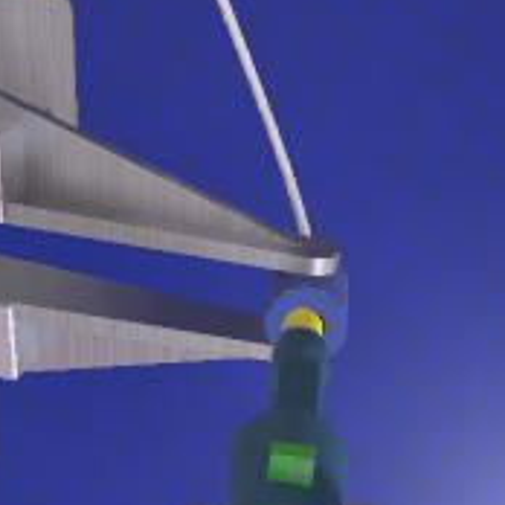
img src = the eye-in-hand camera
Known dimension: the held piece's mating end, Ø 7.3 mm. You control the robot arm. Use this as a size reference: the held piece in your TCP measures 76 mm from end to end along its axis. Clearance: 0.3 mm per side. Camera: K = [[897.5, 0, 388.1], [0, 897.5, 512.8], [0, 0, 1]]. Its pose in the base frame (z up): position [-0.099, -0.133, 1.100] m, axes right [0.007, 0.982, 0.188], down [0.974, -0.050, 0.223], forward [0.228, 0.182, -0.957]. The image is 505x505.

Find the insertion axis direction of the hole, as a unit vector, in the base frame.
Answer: [-0.38, 0.16, -0.91]
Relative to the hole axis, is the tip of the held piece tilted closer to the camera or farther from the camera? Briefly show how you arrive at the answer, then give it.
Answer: If it were straight, the held piece would be seen about 24° from end-on
It's seen about 22° from end-on
Its rear end leans 24 - 22 = 2° closer to the camera, so its tip points farther from the camera
Answer: farther
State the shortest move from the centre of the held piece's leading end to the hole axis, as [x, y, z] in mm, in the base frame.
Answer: [4.5, 0.0, -1.9]
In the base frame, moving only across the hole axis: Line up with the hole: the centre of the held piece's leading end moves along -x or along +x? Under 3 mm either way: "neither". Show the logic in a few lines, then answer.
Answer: Move right ≈ 0.5 mm, along [0.17, 0.98, 0.10]
Move farther from the camera ≈ 4.8 mm, along [0.91, -0.11, -0.40]
x: 0.5 × 0.17 + 4.8 × 0.91 = 4.5 mm
Answer: +x
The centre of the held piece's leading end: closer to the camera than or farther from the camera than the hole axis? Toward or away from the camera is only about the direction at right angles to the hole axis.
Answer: closer
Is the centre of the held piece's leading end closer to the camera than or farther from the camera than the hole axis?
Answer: closer
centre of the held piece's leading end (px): [302, 325]
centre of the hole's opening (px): [305, 326]
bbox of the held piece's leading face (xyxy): [283, 307, 322, 343]
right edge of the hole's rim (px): [324, 329]
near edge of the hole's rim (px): [307, 308]
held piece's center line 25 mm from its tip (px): [296, 382]
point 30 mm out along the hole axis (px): [295, 397]
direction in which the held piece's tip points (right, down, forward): [-0.04, -0.55, 0.83]
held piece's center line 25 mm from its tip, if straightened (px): [294, 387]
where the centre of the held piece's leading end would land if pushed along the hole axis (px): [305, 304]
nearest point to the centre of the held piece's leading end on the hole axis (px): [302, 349]
